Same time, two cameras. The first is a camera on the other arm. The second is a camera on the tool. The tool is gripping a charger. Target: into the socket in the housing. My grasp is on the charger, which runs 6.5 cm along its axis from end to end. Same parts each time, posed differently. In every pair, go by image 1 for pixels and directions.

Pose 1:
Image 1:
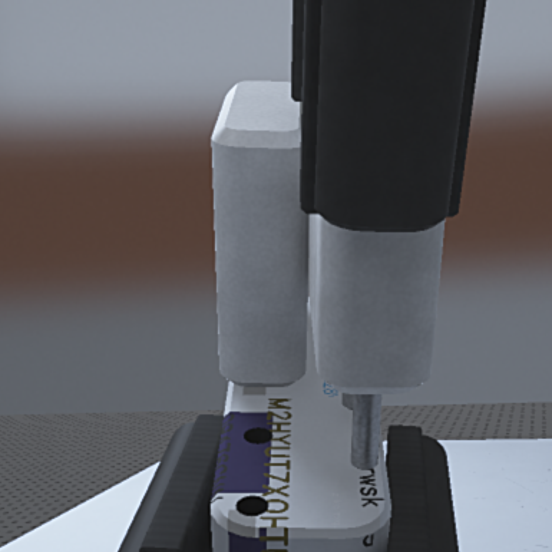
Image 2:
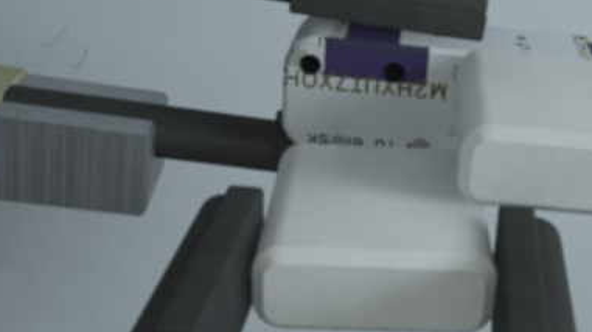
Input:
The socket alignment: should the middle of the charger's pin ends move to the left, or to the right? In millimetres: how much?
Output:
Left, 16.9 mm
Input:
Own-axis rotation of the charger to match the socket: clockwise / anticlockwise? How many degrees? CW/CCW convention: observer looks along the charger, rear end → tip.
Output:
Clockwise, 2°
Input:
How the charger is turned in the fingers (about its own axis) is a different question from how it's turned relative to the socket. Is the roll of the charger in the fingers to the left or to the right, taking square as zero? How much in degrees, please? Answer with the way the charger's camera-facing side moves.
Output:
0°
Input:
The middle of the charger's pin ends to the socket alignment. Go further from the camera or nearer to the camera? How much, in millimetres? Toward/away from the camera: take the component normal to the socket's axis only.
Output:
Nearer, 7.9 mm
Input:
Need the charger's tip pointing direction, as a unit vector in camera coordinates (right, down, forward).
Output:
[-0.03, 0.88, 0.48]
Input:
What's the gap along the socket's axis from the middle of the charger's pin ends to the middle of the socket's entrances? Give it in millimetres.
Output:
2.1 mm

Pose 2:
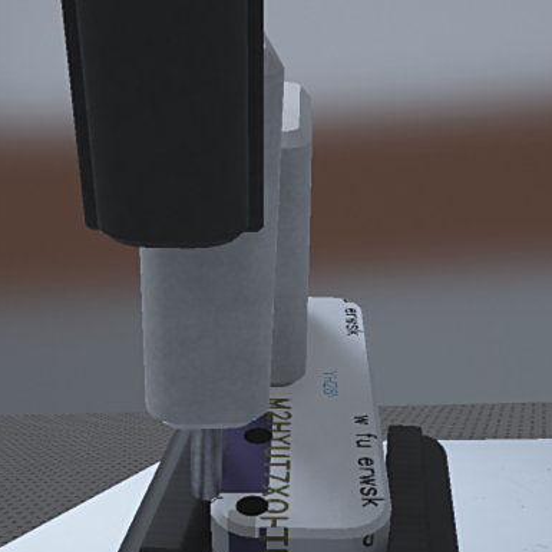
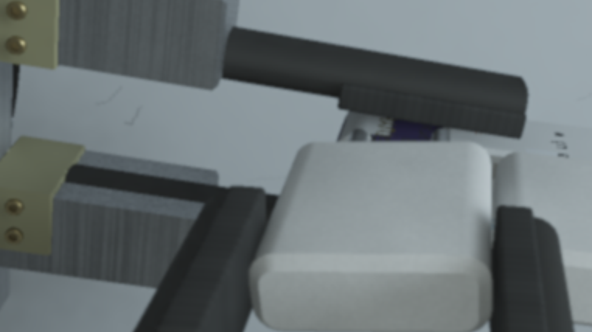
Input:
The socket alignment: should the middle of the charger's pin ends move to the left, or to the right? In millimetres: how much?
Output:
Right, 8.1 mm
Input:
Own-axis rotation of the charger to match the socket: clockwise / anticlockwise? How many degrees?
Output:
Clockwise, 8°
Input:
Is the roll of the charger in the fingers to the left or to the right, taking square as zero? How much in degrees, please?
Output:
Right, 5°
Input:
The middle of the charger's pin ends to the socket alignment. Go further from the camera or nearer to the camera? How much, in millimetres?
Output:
Nearer, 1.1 mm
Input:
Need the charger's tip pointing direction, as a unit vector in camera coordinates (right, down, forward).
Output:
[-0.08, 0.86, 0.51]
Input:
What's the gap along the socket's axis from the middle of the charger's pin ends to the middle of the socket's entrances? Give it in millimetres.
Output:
1.9 mm
